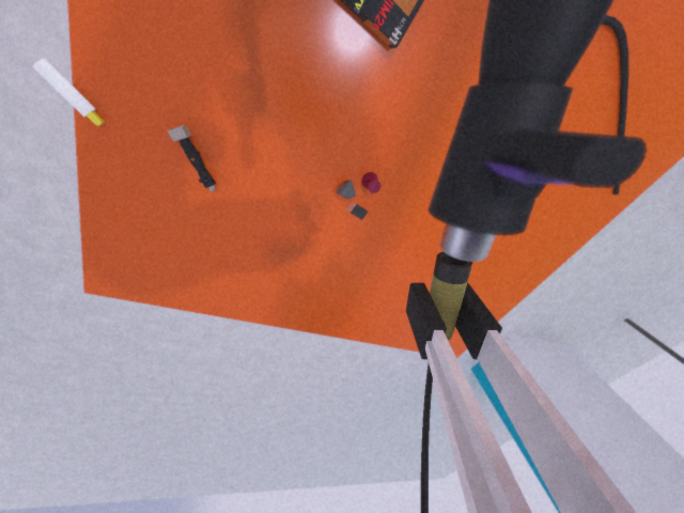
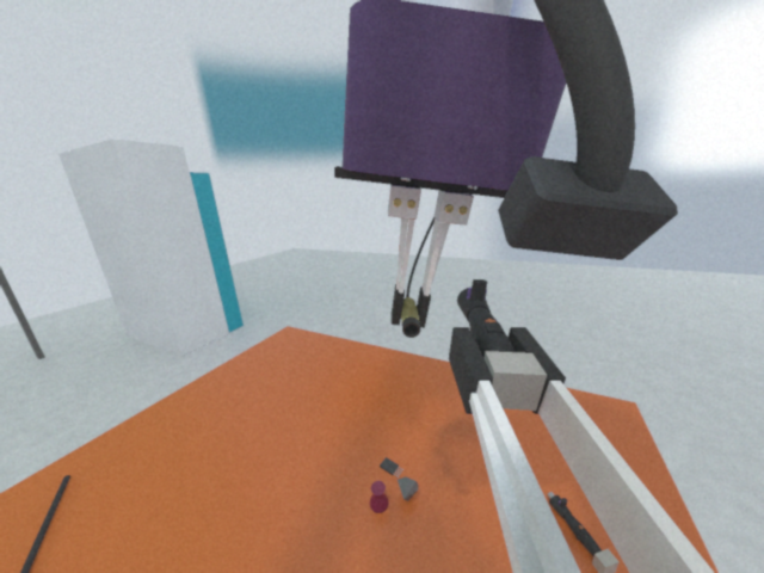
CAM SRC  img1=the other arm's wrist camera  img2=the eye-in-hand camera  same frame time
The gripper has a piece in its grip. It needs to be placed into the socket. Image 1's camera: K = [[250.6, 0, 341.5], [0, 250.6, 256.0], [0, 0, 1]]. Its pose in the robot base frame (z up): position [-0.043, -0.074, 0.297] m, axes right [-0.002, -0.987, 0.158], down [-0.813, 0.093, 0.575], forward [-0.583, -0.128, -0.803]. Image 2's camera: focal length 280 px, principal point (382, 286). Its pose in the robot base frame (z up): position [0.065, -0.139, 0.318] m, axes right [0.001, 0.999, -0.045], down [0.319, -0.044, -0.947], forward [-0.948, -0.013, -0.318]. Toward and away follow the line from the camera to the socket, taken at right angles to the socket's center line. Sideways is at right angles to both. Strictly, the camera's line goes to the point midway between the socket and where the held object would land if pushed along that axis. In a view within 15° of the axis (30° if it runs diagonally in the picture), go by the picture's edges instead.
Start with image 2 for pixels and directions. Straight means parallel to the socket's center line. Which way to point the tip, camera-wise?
Toward the camera.
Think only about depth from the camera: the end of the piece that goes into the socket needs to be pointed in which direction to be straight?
Toward the camera
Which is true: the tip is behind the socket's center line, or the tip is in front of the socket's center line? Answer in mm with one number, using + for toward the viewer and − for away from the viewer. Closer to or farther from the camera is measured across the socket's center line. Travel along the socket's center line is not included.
+28.5
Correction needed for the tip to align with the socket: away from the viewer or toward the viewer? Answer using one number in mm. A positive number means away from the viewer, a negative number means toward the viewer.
+28.5
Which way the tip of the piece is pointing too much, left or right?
It points too much to the right.
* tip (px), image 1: (462, 250)
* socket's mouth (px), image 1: (454, 258)
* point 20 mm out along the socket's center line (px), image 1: (467, 202)
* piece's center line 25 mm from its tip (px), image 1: (530, 49)
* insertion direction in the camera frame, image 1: [0.00, 0.88, 0.47]
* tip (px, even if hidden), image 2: (468, 294)
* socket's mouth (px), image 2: (411, 330)
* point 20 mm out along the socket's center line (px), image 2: (414, 350)
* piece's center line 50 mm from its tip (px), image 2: (499, 358)
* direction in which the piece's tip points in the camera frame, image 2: [0.07, -0.41, 0.91]
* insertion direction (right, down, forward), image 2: [0.01, -0.44, 0.90]
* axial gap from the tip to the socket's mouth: 23.8 mm
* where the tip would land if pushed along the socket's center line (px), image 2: (457, 275)
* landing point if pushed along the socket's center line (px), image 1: (436, 355)
